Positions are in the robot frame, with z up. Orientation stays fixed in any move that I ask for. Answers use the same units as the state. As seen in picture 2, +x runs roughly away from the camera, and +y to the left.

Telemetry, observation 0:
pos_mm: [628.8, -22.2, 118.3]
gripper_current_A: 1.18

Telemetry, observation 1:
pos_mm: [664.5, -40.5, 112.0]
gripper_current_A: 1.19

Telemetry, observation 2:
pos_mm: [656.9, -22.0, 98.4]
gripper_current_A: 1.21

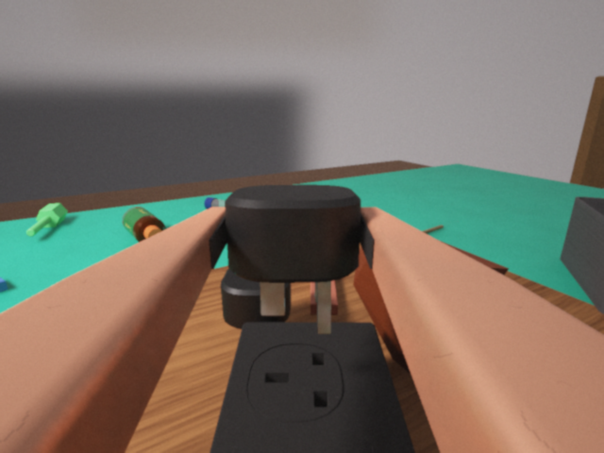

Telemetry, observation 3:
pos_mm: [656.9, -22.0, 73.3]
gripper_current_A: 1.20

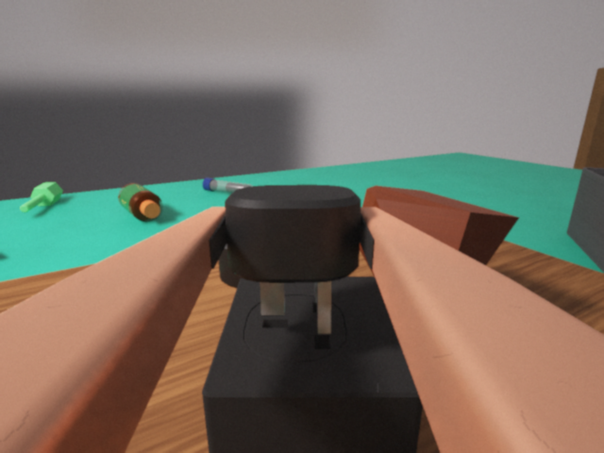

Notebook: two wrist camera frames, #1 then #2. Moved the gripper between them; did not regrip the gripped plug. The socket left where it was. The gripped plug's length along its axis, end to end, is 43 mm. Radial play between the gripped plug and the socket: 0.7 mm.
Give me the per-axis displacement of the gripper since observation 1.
[-7.6, 18.5, -38.7]
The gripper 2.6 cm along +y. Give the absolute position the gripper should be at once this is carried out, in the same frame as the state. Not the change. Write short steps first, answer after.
Now at [656.9, -22.0, 73.3]
Move by [0.0, 26.0, 0.0]
x: 656.9 + 0.0 = 656.9
y: -22.0 + 26.0 = 4.0
z: 73.3 + 0.0 = 73.3
Answer: [656.9, 4.0, 73.3]
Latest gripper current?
1.20 A
